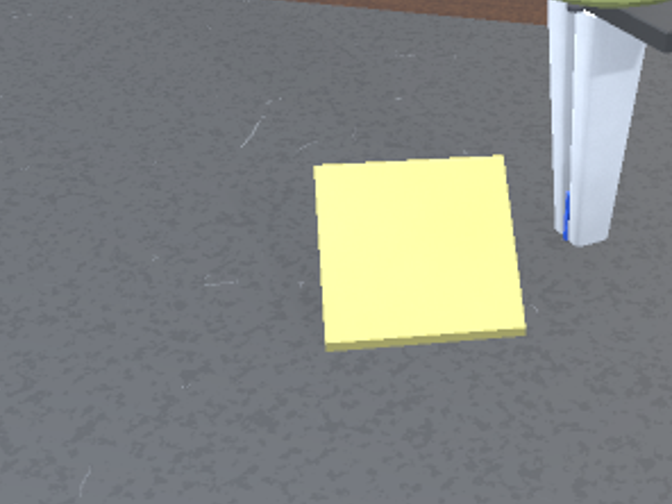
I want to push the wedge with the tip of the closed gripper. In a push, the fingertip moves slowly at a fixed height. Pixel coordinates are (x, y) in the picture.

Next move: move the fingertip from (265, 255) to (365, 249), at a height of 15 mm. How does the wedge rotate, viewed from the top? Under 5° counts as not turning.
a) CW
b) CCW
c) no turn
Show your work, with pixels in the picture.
In the picture, it goes mostly right.
The center of mass is at (416, 254). Projected to the push's height, it's at (416, 247).
The push's line passes through the center of mass.
Pushing right, through the center of mass, slides it with almost no turn.
Answer: c
